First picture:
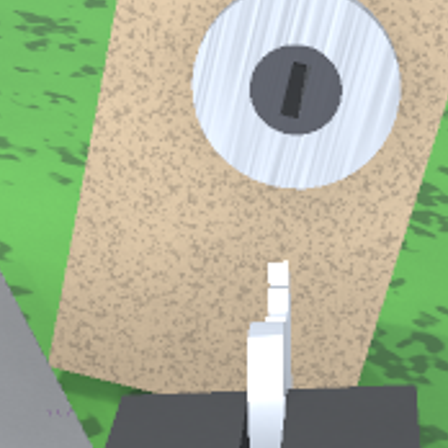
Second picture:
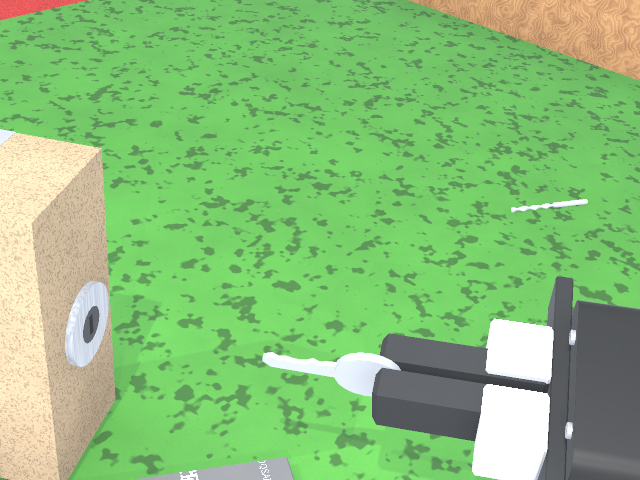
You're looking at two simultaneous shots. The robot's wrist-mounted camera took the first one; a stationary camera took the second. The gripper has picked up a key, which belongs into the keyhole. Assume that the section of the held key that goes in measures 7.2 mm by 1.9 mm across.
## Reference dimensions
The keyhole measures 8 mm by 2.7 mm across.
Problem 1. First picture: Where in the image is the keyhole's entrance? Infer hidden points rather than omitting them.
[295, 90]
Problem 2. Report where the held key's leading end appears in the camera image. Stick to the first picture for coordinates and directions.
[280, 274]
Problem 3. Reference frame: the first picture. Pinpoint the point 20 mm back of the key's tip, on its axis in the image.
[277, 364]
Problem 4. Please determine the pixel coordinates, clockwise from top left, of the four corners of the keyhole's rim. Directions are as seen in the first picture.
[293, 61], [311, 66], [297, 119], [279, 114]
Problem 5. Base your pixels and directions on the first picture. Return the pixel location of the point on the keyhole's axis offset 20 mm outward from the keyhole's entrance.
[287, 138]
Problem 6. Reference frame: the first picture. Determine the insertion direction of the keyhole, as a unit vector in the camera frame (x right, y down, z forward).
[0.07, -0.51, 0.86]
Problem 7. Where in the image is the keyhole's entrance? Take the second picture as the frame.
[91, 324]
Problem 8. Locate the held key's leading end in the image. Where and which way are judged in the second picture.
[263, 357]
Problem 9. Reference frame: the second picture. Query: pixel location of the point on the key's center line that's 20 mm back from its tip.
[321, 367]
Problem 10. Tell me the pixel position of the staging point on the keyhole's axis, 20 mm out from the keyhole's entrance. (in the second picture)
[146, 335]
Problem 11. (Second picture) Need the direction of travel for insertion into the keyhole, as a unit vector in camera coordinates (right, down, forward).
[-0.97, -0.18, 0.13]
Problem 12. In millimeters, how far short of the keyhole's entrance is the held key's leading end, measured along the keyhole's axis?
60.9 mm
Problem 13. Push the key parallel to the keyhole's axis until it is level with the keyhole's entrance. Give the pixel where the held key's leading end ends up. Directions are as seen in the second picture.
[93, 322]
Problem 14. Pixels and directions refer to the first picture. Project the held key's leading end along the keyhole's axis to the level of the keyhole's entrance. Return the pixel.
[307, 96]
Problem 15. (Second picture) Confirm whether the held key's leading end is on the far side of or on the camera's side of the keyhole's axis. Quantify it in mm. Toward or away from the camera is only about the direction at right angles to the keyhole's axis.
1.7 mm to the far side
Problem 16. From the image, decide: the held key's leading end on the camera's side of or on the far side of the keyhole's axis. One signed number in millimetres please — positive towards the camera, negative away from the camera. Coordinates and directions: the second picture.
-1.7
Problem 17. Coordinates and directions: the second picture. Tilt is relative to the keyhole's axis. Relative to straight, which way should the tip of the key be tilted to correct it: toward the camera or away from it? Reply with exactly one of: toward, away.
away
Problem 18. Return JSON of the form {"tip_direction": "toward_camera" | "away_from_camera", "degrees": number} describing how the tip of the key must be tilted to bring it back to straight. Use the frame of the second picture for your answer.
{"tip_direction": "away_from_camera", "degrees": 2}
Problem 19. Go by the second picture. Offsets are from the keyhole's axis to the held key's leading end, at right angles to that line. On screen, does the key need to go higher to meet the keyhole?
No
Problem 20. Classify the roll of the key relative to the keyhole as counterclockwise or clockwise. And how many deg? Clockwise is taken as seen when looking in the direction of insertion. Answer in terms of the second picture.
18 degrees counterclockwise
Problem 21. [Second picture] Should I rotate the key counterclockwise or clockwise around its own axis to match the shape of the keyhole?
clockwise
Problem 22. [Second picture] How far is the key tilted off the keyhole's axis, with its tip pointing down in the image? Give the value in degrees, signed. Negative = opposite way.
2
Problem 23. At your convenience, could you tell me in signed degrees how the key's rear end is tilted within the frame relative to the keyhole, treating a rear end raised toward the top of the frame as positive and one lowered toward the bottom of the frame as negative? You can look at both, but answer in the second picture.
+2°
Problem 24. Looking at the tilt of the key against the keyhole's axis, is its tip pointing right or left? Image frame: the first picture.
left
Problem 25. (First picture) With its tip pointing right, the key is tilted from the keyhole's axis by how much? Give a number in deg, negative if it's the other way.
-3
